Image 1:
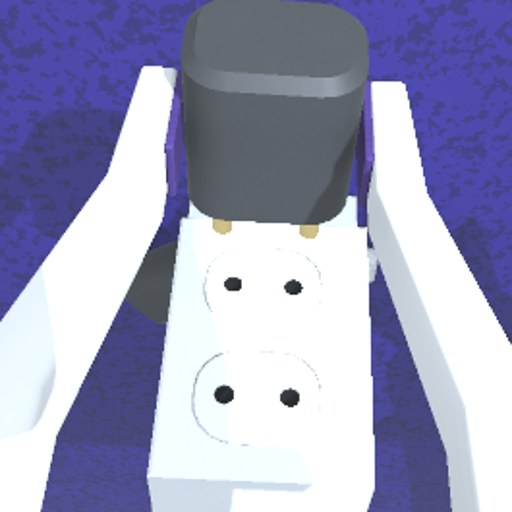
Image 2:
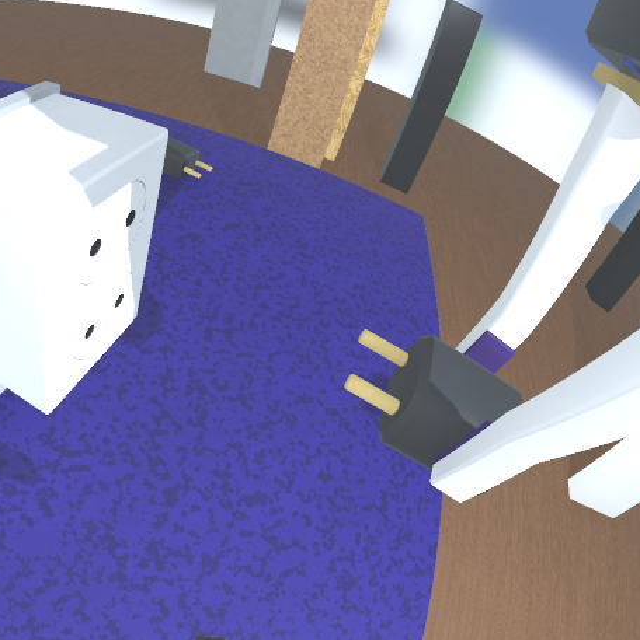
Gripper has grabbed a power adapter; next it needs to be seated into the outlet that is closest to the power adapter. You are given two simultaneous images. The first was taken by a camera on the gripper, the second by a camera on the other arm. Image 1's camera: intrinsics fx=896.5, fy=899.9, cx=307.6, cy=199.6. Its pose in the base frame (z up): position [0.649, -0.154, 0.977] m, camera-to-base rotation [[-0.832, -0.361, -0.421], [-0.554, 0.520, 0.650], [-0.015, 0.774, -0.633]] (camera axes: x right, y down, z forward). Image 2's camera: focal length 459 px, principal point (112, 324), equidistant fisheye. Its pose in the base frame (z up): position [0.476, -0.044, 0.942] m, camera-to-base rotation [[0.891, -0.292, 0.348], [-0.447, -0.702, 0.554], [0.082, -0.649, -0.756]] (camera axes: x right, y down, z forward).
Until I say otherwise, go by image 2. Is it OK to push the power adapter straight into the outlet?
Yes. It's lined up and straight, so guide it straight in.
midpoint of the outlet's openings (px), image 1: (257, 396)
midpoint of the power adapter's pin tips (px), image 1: (265, 230)
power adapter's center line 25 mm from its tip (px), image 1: (269, 154)
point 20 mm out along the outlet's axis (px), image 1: (259, 361)
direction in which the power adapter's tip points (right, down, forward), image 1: [-0.07, 0.63, 0.77]
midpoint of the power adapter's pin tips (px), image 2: (355, 356)
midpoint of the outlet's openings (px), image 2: (113, 232)
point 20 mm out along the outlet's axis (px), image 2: (171, 260)
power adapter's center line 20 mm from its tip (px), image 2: (413, 390)
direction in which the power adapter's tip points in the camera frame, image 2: [-0.83, -0.47, 0.31]
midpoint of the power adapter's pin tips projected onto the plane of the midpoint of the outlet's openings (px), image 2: (114, 232)
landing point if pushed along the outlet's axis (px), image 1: (256, 396)
